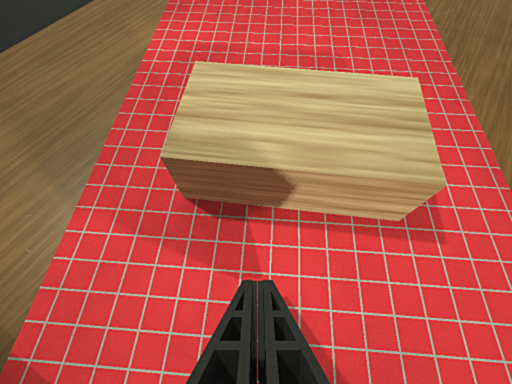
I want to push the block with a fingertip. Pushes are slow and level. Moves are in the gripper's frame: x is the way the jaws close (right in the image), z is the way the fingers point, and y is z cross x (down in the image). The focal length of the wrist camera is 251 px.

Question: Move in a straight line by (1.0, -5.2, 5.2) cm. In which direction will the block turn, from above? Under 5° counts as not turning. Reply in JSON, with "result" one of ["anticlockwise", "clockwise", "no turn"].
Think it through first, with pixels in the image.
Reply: The push goes from (257, 291) to (275, 145).
In the image, it goes mostly up.
The center of mass is at (295, 140). Projected to the push's height, it's at (293, 149).
The push's line passes left of the center of mass.
Pushing up, left of the center of mass, turns it clockwise.
Answer: {"result": "clockwise"}

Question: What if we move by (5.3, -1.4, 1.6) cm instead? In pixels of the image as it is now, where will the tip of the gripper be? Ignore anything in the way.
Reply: (377, 241)
